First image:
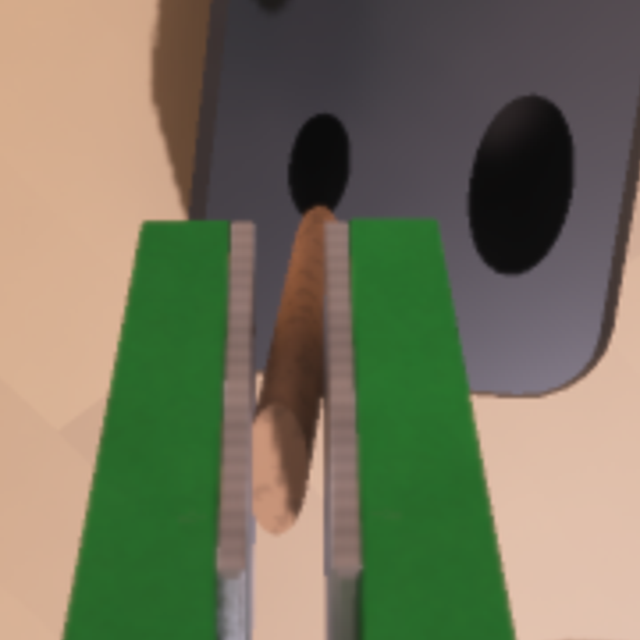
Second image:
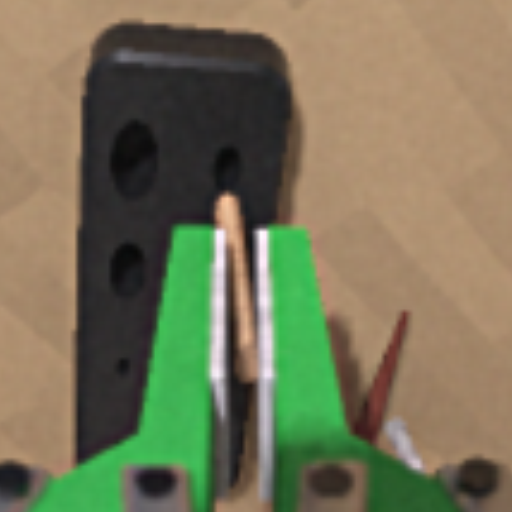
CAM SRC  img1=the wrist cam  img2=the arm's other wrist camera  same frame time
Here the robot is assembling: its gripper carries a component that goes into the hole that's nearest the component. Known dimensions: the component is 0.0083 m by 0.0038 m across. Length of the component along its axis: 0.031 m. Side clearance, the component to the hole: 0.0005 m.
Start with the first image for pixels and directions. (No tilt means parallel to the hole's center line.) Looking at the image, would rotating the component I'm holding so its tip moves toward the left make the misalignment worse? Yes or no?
No
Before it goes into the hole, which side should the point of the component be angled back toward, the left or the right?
It should be angled back toward the left.
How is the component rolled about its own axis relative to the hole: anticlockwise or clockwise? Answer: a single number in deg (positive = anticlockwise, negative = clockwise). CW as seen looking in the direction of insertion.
+6
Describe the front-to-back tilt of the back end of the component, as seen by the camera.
Leaning toward the camera
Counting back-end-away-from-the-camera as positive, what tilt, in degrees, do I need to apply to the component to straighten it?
8 degrees
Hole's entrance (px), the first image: (319, 166)
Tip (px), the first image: (319, 261)
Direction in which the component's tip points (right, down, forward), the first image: [0.04, -0.17, 0.99]
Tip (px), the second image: (227, 214)
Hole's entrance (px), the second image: (227, 168)
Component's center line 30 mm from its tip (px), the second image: (247, 358)
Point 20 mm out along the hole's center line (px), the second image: (229, 237)
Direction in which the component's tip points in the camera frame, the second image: [-0.14, -0.51, 0.85]
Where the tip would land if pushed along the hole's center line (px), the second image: (226, 168)
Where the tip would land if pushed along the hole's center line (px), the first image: (321, 167)
